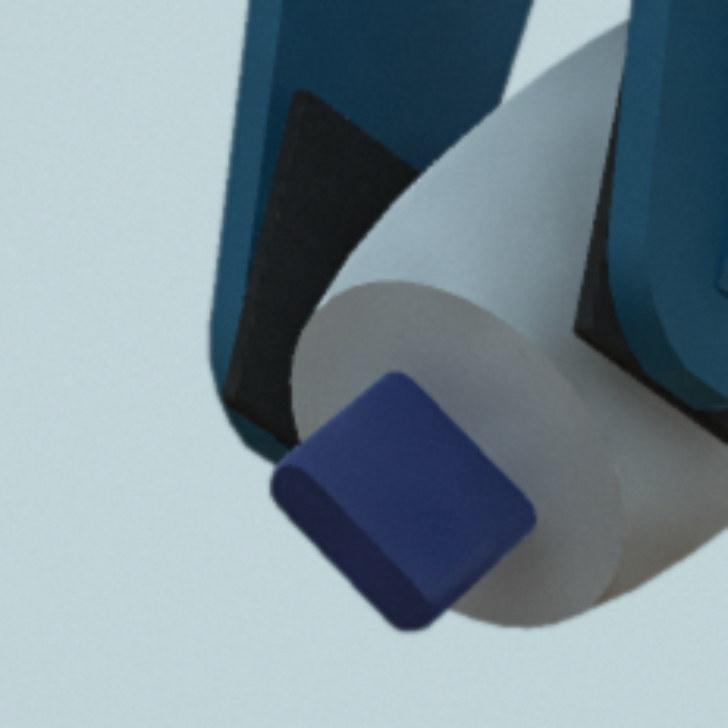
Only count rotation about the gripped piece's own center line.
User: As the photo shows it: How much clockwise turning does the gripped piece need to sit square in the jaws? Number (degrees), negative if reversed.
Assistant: +28
